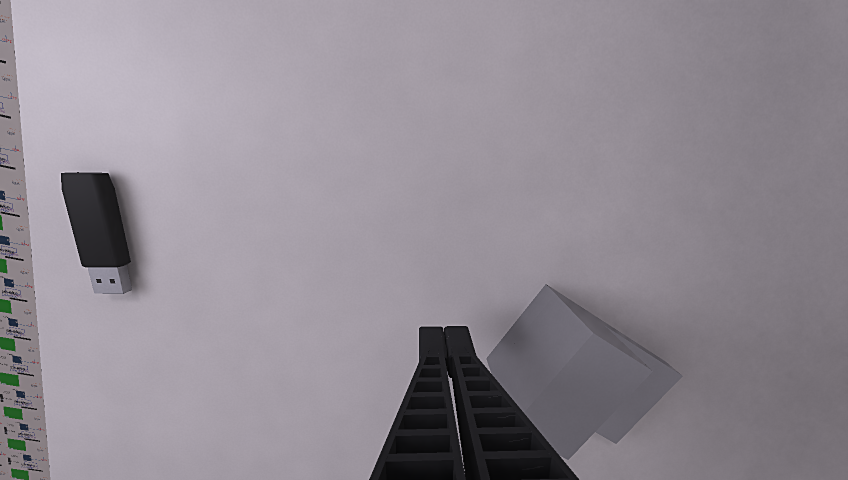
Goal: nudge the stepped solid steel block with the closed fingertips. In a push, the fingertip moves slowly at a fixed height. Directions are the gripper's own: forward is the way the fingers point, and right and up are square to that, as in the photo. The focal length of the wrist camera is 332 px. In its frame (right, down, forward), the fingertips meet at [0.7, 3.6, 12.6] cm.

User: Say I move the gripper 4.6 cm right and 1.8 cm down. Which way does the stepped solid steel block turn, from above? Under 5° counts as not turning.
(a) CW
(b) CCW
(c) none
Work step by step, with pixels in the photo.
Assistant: The push goes from [443, 336] to [559, 374].
In the photo, it goes mostly right.
The center of mass is at [572, 369]. Projected to the push's height, it's at [581, 382].
The push's line passes through the center of mass.
Pushing right, through the center of mass, slides it with almost no turn.
Answer: c

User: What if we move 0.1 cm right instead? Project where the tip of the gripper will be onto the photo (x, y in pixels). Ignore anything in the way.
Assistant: [445, 336]

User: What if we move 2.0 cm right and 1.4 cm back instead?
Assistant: [506, 357]

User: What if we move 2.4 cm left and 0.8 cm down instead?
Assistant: [381, 355]

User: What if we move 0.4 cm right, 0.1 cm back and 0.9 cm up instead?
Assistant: [454, 316]
